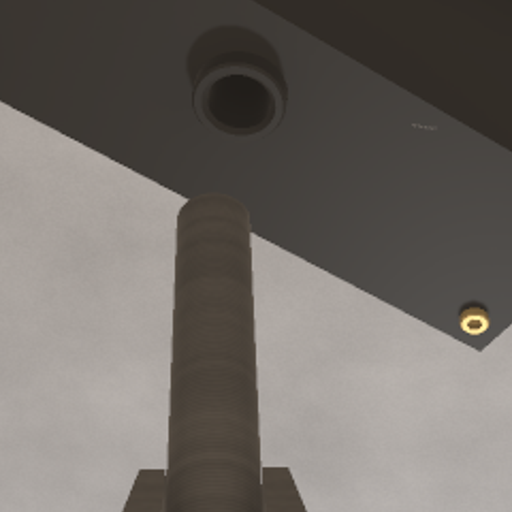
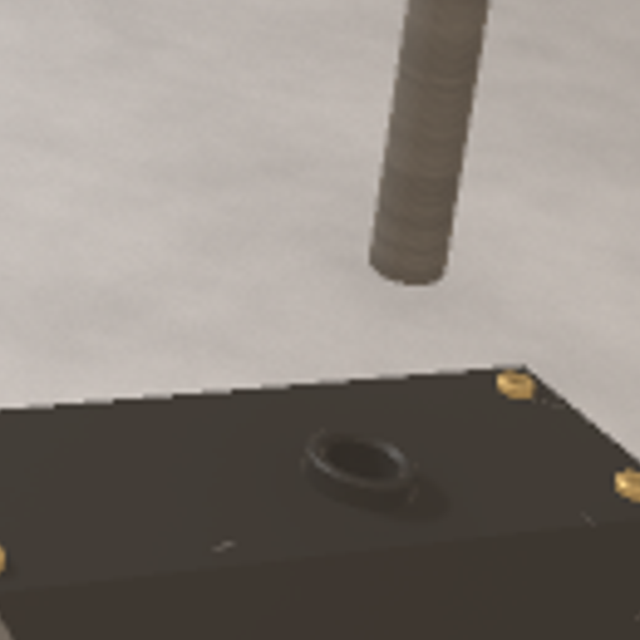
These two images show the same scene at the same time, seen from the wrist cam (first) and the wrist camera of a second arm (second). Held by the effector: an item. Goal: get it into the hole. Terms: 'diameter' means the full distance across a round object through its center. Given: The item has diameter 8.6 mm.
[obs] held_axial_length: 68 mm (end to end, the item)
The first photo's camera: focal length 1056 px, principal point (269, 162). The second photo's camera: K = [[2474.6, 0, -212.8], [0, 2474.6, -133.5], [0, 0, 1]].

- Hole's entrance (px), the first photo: (238, 104)
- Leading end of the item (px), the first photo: (213, 221)
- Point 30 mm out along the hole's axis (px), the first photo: (207, 249)
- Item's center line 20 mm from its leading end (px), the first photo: (213, 347)
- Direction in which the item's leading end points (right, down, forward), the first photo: [-0.04, -0.60, 0.80]
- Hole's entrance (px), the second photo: (363, 456)
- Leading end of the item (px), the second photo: (406, 264)
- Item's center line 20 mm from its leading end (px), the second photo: (430, 110)
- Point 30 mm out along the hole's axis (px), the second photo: (415, 224)
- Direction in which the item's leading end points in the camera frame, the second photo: [-0.03, 0.92, 0.40]
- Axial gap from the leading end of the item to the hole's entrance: 25.0 mm
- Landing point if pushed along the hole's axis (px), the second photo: (363, 456)
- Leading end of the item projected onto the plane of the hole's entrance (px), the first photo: (238, 104)
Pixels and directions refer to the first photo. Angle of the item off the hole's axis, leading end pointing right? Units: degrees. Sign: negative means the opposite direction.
-7.9
